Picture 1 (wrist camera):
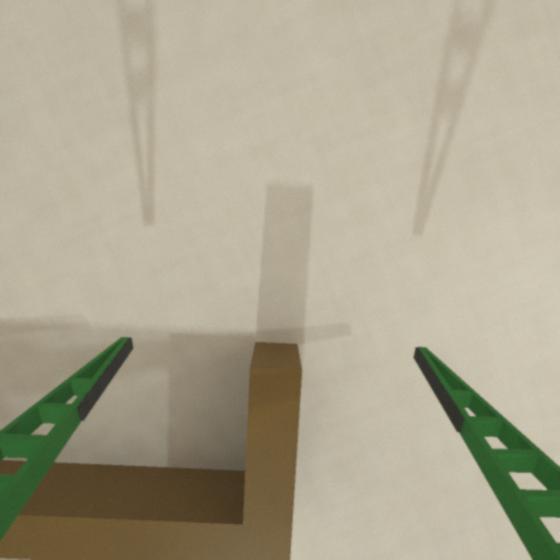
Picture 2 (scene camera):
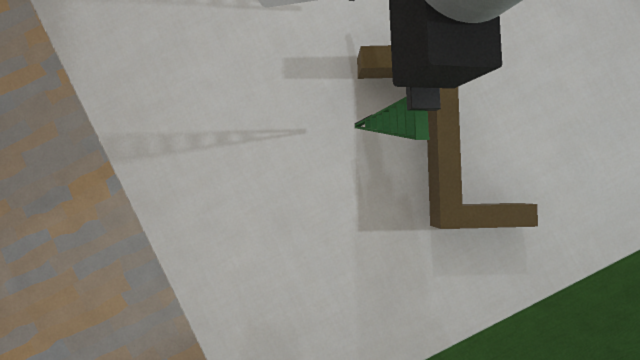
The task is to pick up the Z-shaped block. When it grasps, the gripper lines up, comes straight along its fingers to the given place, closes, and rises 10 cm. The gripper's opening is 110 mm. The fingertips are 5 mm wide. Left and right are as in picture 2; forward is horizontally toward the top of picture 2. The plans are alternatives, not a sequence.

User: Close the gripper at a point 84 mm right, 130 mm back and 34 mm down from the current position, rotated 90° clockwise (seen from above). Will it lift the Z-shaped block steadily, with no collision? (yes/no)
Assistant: no

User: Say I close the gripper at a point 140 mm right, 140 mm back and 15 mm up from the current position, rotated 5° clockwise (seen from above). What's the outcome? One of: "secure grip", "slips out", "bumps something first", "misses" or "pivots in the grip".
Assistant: misses

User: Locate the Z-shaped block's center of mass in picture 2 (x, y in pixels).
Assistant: [442, 138]

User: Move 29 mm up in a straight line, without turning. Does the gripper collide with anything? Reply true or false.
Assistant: false

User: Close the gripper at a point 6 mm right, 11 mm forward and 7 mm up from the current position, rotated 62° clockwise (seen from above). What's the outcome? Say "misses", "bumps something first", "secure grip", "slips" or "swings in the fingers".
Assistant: slips

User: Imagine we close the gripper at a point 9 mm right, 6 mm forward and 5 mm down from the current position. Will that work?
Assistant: Yes

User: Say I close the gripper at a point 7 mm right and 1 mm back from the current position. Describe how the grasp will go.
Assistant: It's held firmly, and lifts cleanly.

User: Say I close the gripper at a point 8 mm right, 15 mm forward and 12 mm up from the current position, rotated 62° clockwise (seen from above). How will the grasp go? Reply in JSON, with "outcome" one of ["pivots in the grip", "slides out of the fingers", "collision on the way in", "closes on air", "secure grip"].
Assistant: {"outcome": "closes on air"}

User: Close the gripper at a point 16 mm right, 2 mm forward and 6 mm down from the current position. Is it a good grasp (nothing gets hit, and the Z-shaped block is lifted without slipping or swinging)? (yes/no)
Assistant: yes
